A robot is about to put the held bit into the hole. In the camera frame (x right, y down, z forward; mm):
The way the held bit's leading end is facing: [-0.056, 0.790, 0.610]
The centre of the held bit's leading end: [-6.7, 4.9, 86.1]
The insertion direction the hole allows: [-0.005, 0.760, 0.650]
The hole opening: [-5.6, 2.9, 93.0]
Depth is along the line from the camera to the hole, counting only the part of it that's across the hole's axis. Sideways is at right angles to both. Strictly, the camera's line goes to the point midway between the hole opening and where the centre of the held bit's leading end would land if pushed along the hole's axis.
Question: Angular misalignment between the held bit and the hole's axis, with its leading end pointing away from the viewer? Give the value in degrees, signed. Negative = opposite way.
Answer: -3

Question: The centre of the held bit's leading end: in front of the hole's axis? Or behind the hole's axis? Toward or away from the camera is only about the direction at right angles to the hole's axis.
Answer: in front

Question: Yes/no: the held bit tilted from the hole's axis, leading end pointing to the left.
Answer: yes

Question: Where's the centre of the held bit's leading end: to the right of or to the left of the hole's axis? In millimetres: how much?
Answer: left, 1.6 mm
